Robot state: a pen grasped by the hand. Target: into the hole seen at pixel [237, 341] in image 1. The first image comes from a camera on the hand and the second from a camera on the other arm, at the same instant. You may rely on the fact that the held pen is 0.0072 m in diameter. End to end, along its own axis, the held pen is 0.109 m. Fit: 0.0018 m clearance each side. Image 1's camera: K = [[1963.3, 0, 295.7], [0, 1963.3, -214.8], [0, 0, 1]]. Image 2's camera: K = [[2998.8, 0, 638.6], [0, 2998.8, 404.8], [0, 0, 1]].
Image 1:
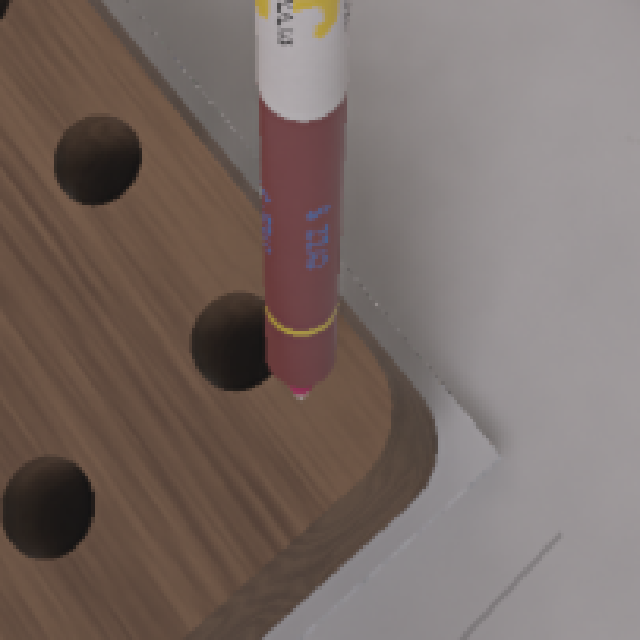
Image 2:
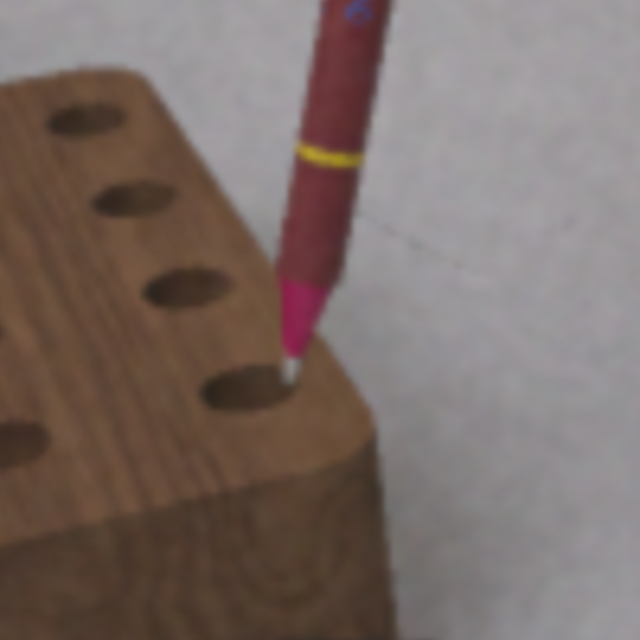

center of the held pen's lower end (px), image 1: (300, 396)
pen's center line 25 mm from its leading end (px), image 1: (301, 301)
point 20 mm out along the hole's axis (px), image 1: (194, 313)
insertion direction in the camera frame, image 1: [0.20, 0.40, 0.90]
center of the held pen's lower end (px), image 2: (289, 381)
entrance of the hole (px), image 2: (249, 388)
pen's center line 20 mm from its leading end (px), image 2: (321, 203)
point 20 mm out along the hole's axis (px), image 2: (227, 225)
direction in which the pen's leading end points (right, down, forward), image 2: [-0.20, 0.93, 0.32]
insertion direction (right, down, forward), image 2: [0.05, 0.87, 0.49]
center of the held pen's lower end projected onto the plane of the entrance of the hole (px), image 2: (294, 426)
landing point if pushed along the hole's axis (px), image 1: (310, 402)
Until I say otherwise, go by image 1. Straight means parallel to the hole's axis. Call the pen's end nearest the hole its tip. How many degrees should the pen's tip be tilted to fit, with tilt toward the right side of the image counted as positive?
11°
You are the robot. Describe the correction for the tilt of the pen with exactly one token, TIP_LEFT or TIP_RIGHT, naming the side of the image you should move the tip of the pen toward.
TIP_RIGHT
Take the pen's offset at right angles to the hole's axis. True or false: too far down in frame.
True
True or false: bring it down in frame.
False
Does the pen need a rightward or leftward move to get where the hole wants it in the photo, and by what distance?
Leftward, 8.3 mm
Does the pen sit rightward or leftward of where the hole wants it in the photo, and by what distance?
Rightward, 8.3 mm
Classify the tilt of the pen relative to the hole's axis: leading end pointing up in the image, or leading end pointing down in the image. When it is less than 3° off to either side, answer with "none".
down
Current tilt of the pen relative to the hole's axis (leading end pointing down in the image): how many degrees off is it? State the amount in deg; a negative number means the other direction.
14
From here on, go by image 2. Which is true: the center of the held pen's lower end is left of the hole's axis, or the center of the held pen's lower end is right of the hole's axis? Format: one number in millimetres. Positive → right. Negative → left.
4.4
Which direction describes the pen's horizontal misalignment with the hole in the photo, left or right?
Right
